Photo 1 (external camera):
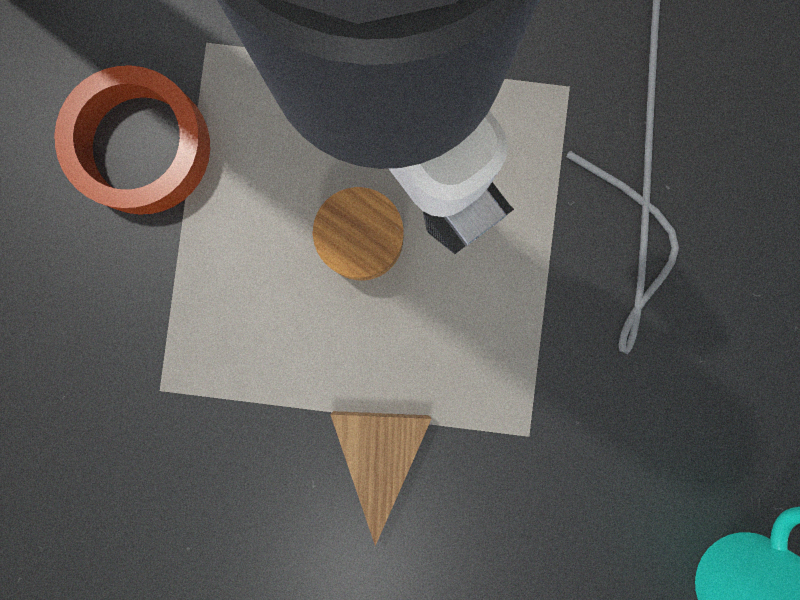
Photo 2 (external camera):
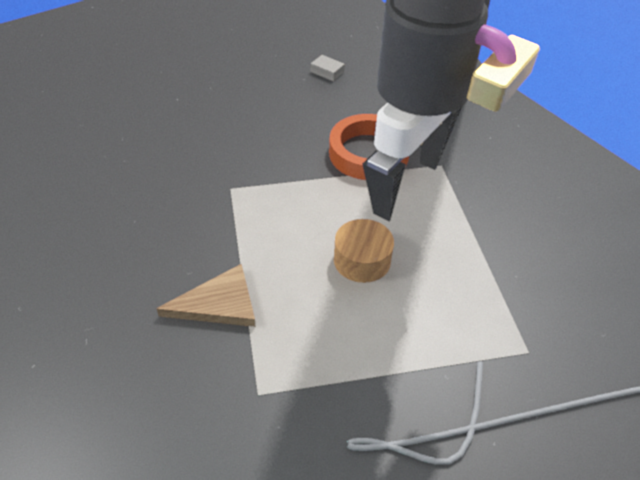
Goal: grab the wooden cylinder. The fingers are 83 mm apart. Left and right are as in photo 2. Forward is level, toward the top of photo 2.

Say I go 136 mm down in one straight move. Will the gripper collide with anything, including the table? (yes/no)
yes
